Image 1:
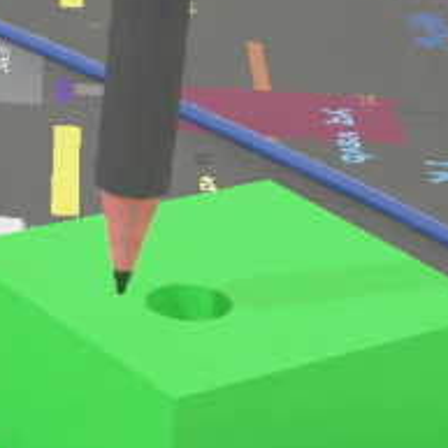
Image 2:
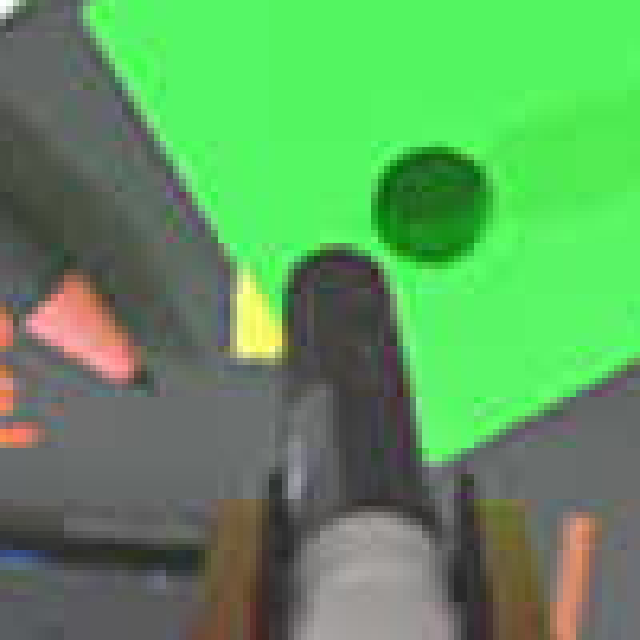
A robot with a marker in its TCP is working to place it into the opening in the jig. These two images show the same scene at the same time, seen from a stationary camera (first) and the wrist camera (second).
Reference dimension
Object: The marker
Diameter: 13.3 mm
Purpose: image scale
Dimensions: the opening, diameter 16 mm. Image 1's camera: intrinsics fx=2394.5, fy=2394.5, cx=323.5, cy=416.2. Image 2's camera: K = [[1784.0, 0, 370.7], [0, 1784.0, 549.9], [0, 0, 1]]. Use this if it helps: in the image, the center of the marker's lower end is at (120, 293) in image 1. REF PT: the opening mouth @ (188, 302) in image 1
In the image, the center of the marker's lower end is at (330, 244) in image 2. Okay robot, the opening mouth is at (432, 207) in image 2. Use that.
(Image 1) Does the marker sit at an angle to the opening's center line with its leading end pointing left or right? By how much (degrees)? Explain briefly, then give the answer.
Leading end at (120, 293)
50 mm back along its center line: (149, 25)
If it were straight, that would be at (136, 22)
The difference has a component of 13.4 px right
At about 5.97 px/mm, that's 13.4 / 5.97 = 2.2 mm
Its tail end leans asin(2.2 / 50) = 3° that way, so its leading end points left
=> 3° left
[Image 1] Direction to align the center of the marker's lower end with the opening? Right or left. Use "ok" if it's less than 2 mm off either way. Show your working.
Leading end at (120, 293), opening at (188, 302)
Gap along the axis ≈ 3.2 mm
Pushed straight in, it lands at (119, 310)
Its miss has a component of 68.7 px left
Scale that way ≈ 5.59 px/mm
Offset = 68.7 / 5.59 = 12.3 mm
=> Right
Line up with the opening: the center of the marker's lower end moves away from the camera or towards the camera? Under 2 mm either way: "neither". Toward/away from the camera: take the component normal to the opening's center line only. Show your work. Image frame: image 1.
Image 1: leading end at (120, 293), opening at (188, 302)
Image 2: leading end at (330, 244), opening at (432, 207)
Let g be the gap along the axis, d the offset away from image 1's camera, and s the offset to the right in image 1
s ≈ -12.3 mm
In image 1 it looks 0.6 mm out along the axis: 0.91 g + 0.41 d + 0.01 s = 0.6
In image 2 it looks 2.2 mm out along the axis: 0.25 g - 0.92 d + 0.3 s = 2.2
Solving: g = 3.3 mm, d = -5.5 mm
=> Away
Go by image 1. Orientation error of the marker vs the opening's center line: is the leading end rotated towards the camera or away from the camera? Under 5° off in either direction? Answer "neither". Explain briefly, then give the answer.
Leading end at (120, 293)
50 mm back along its center line: (149, 25)
If it were straight, that would be at (136, 22)
The difference has a component of 1.8 px towards the camera
At about 1.81 px/mm, that's 1.8 / 1.81 = 1.0 mm
Its tail end leans asin(1.0 / 50) = 1° that way, so its leading end points away from the camera
=> neither
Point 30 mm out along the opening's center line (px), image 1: (200, 146)
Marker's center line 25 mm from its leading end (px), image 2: (338, 309)
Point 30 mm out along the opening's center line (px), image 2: (444, 275)
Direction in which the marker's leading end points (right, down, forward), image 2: [-0.05, -0.45, 0.89]
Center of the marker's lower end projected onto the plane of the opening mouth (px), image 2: (330, 237)
